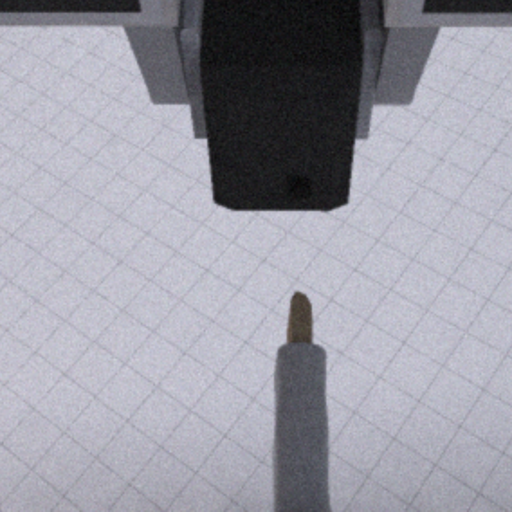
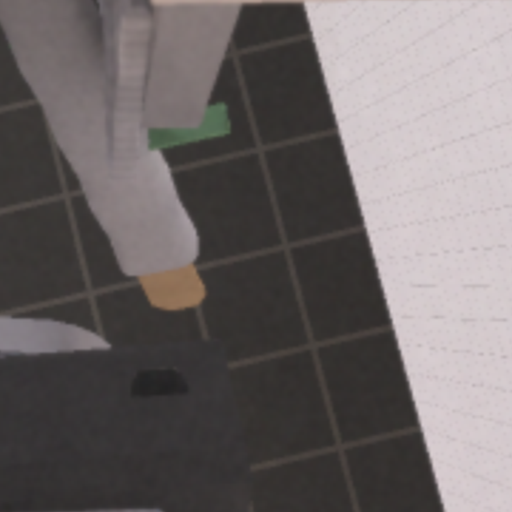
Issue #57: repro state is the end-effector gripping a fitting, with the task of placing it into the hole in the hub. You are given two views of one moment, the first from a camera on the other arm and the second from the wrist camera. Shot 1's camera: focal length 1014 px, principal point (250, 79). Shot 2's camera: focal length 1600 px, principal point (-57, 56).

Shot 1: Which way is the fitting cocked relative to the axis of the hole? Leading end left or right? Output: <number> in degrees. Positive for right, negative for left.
0

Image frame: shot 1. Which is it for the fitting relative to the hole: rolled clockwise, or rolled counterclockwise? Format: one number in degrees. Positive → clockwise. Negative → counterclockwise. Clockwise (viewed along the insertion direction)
5

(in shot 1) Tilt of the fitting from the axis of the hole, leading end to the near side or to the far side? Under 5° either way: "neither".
Far side

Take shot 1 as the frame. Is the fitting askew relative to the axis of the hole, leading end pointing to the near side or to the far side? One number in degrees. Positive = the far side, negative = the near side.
18

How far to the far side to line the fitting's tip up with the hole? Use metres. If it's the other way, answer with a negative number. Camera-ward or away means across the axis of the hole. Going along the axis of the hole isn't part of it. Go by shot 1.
-0.002

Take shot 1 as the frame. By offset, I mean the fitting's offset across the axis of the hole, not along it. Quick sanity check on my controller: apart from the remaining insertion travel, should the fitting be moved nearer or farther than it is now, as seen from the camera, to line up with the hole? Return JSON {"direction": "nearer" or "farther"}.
{"direction": "nearer"}
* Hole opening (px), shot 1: (298, 189)
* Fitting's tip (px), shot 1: (299, 299)
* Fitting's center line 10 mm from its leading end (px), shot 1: (300, 387)
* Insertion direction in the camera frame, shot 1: [0.02, -0.80, 0.60]
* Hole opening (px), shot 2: (158, 381)
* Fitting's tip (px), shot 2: (183, 302)
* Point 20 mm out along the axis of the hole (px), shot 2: (168, 236)
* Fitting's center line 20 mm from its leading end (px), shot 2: (113, 154)
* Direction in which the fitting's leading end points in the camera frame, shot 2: [0.36, 0.64, 0.68]
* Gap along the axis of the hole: 0.011 m
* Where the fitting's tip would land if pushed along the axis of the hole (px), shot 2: (177, 380)
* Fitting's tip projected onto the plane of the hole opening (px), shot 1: (298, 197)

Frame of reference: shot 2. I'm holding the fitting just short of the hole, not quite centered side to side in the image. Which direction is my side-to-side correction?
Leftward.

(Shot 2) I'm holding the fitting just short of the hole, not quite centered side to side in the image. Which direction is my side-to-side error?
Rightward.
